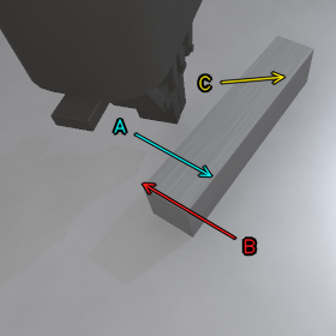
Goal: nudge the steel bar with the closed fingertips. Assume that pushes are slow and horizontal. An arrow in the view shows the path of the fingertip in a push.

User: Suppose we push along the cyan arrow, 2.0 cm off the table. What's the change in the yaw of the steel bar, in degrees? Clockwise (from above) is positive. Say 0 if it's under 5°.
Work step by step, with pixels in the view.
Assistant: The push goes from [135, 134] to [210, 175].
In the view, it goes mostly right.
The center of mass is at [240, 124]. Projected to the push's height, it's at [240, 118].
The push's line passes below the center of mass.
Pushing right, below the center of mass, turns it counterclockwise.
Answer: -24
